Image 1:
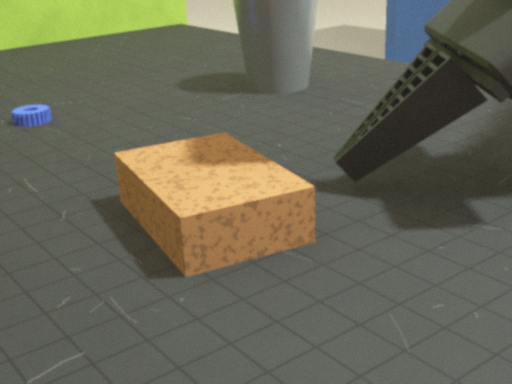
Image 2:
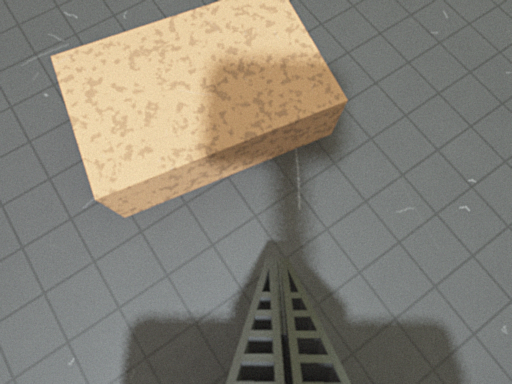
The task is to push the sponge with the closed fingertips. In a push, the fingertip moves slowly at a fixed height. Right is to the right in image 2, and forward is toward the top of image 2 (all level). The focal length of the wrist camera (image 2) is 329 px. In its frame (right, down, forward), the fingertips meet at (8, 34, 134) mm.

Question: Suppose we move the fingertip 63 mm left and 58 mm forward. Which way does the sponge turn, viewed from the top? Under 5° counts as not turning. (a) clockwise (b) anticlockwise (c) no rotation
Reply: a
